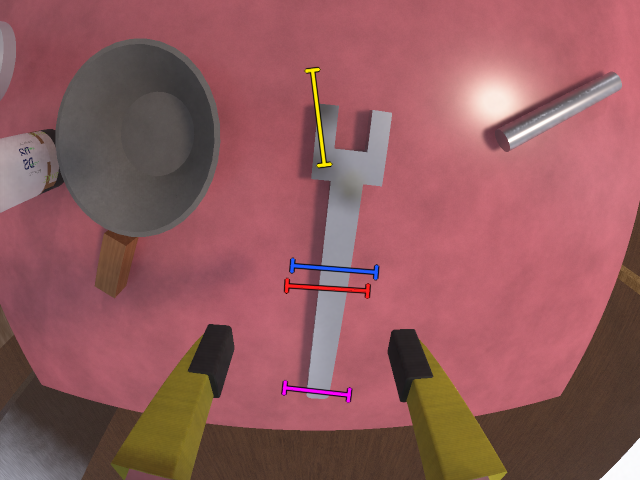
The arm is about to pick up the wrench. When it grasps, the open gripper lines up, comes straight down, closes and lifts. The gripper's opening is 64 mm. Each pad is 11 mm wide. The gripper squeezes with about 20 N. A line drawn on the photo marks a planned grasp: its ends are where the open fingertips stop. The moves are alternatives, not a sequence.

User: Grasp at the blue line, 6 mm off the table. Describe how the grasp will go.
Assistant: It's held firmly, and lifts cleanly.

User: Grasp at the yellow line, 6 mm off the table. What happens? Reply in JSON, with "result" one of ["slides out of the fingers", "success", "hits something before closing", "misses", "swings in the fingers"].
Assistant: {"result": "hits something before closing"}

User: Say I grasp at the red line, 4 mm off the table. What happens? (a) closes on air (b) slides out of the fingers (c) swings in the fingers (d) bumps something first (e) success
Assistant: e
